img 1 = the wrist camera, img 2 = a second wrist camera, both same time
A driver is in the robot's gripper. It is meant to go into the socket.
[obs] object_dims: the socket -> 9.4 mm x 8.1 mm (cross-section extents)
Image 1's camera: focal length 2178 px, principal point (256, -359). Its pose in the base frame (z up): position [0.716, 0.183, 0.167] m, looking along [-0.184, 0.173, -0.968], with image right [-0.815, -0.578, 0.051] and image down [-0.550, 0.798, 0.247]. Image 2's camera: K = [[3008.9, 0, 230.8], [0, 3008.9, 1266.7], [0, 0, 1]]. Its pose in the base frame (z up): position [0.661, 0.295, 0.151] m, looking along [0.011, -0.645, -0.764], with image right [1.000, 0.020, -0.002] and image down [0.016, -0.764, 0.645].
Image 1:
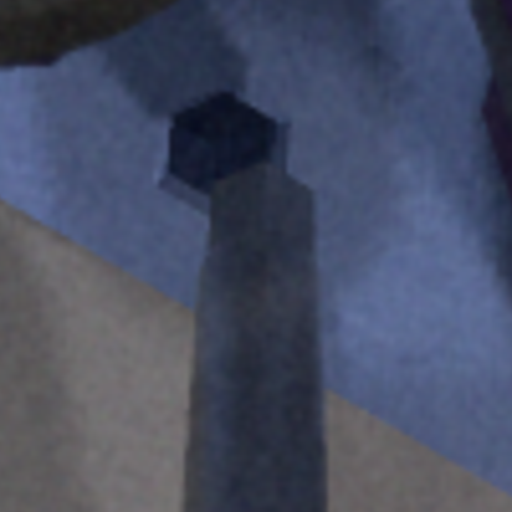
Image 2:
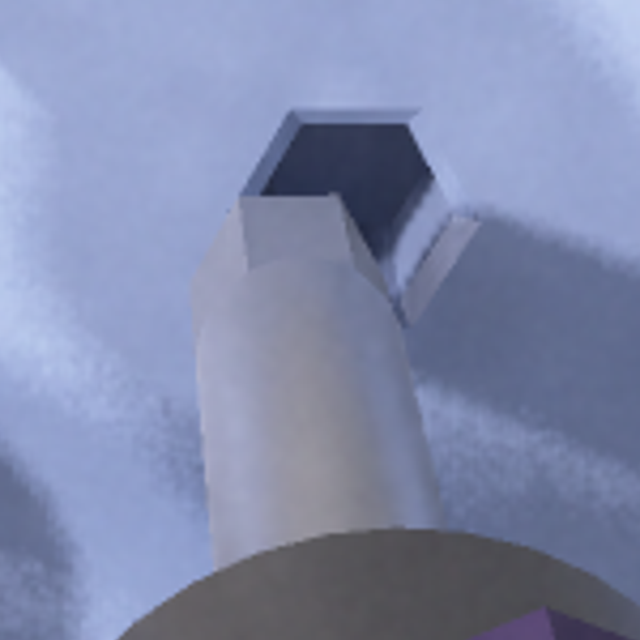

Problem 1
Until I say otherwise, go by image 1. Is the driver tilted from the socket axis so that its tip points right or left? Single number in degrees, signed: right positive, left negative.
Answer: +4
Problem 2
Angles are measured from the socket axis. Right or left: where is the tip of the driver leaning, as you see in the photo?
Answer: right
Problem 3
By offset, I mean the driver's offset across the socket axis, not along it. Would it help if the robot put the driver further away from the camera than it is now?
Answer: No
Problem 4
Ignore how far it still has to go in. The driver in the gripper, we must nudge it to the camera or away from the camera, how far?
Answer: To the camera, 1.7 mm.
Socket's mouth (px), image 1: (222, 153)
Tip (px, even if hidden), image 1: (260, 209)
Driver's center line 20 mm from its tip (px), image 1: (257, 369)
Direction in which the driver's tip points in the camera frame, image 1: [0.01, -0.27, 0.96]
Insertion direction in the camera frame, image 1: [-0.05, -0.25, 0.97]
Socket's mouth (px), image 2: (352, 221)
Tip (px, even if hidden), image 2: (287, 278)
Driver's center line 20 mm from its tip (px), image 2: (315, 456)
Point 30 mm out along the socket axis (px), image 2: (375, 525)
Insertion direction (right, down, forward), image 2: [0.00, -0.64, 0.76]
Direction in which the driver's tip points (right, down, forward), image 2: [-0.04, -0.60, 0.80]
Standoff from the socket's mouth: 5.9 mm
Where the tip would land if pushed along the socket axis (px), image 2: (285, 226)
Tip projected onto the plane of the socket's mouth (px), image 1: (256, 170)
